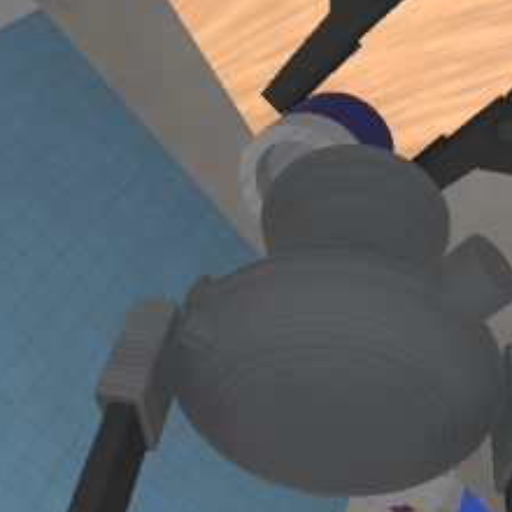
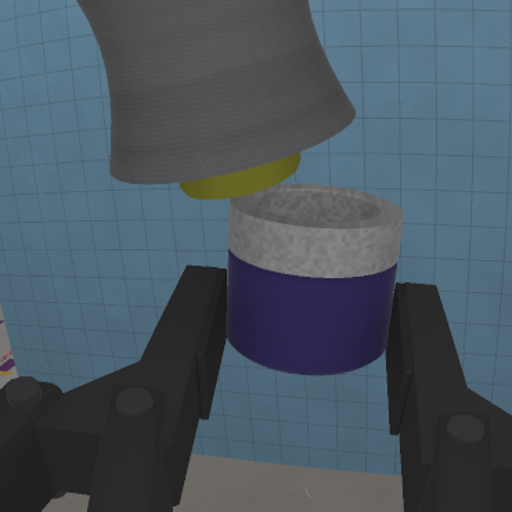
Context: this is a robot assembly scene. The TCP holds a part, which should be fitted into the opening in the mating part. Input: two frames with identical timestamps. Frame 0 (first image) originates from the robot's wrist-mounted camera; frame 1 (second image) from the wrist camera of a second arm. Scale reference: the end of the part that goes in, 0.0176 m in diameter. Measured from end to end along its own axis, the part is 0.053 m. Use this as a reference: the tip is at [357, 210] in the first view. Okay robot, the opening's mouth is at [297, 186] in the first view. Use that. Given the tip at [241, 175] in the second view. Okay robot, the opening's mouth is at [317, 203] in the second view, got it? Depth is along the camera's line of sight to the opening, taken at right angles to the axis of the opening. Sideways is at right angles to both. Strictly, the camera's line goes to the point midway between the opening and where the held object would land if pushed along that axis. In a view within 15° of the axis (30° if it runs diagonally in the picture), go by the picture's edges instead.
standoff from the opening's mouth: 6.1 mm
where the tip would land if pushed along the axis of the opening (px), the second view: [239, 216]
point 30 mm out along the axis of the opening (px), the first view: [223, 262]
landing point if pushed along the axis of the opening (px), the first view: [367, 197]
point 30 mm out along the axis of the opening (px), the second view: [331, 14]
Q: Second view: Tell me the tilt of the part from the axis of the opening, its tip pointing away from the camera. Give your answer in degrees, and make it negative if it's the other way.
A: 8
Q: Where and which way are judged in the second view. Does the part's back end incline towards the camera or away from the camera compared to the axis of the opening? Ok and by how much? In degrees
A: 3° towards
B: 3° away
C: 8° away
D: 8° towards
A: D
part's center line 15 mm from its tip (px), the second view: [216, 74]
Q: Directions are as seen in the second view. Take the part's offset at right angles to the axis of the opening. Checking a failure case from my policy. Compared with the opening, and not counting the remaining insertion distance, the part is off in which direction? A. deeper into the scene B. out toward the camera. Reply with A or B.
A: B
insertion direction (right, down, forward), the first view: [0.36, -0.63, 0.69]
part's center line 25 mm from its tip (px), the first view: [346, 295]
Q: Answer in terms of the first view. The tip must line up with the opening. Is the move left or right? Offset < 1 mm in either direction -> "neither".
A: left
